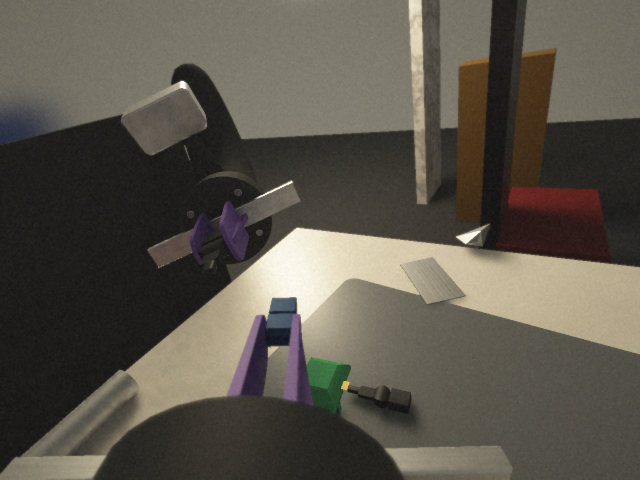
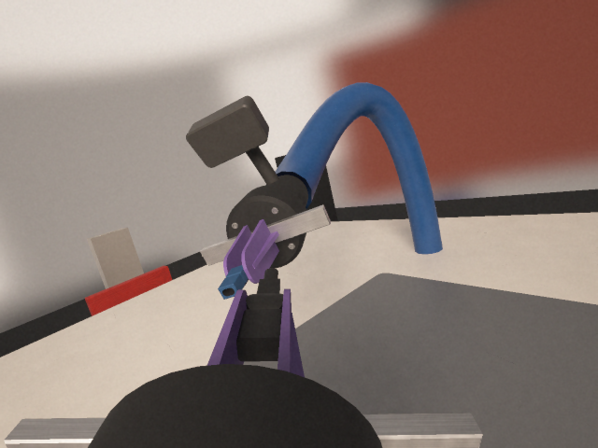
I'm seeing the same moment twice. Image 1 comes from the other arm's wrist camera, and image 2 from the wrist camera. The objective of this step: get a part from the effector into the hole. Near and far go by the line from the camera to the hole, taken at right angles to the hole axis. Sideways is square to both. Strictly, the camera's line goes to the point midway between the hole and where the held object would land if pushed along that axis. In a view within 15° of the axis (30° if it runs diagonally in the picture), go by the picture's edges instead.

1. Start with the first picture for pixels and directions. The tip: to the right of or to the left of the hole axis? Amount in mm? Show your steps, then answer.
Tip at (207, 273), hole at (284, 305)
Gap along the axis ≈ 12.5 mm
Pushed straight in, it lands at (199, 286)
Its miss has a component of 86.7 px left
Scale that way ≈ 2.48 px/mm
Offset = 86.7 / 2.48 = 35.0 mm
Answer: left, 35.0 mm
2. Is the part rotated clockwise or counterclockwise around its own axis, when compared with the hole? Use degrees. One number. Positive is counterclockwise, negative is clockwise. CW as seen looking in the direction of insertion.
-22
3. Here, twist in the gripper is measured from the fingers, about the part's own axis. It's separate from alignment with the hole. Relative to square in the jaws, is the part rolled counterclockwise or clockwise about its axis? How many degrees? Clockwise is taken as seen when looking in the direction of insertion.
0°
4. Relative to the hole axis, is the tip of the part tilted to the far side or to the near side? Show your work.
Tip at (207, 273)
50 mm back along its center line: (219, 239)
If it were straight, that would be at (232, 235)
The difference has a component of 7.2 px to the far side
At about 1.62 px/mm, that's 7.2 / 1.62 = 4.4 mm
Its tail end leans asin(4.4 / 50) = 5° that way, so its tip points to the near side
Answer: near side
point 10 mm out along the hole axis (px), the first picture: (286, 293)
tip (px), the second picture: (271, 271)
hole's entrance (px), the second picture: (228, 292)
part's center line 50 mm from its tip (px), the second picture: (260, 346)
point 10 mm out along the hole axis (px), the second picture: (221, 303)
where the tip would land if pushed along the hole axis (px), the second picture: (277, 259)
